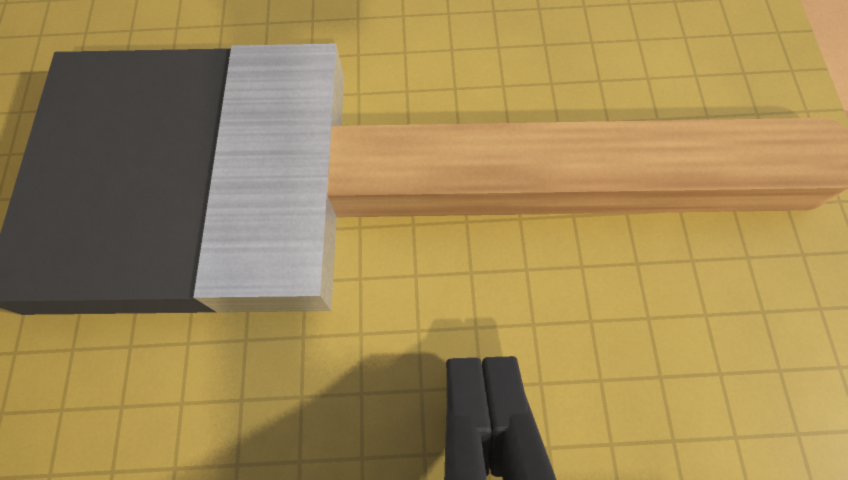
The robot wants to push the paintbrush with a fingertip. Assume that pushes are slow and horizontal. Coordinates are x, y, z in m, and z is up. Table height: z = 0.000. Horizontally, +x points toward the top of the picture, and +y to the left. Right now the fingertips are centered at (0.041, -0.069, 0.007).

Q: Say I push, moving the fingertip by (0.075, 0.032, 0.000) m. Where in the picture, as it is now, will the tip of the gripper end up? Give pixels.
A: (343, 78)

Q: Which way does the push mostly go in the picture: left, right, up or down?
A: up

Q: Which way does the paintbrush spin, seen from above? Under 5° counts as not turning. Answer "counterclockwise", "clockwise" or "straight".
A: counterclockwise

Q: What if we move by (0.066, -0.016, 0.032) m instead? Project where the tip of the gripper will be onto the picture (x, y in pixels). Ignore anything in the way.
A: (564, 7)

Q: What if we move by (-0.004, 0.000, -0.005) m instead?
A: (479, 400)
